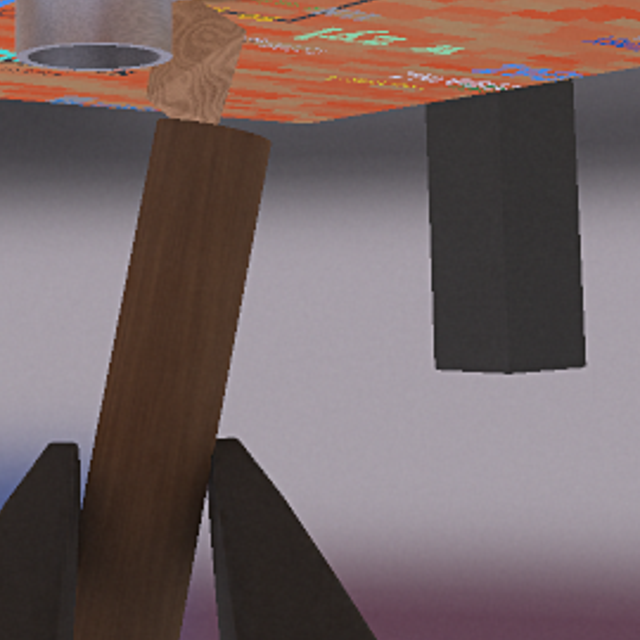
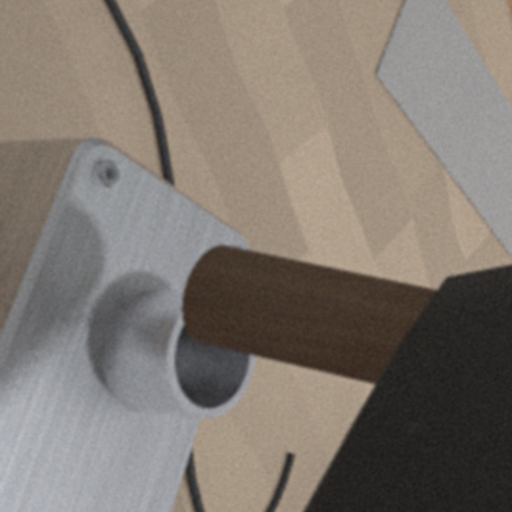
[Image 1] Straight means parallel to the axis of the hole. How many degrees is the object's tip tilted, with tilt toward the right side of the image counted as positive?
11.8°
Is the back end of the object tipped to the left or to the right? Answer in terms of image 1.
left
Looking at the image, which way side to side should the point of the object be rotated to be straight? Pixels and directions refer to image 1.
Left
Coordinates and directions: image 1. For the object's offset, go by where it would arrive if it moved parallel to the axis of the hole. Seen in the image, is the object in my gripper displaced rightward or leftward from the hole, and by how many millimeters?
Rightward, 15 mm
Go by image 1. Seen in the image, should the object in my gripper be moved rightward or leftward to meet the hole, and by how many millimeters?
Leftward, 15 mm
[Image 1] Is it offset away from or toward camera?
Toward
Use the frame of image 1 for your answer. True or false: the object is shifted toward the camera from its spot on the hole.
True
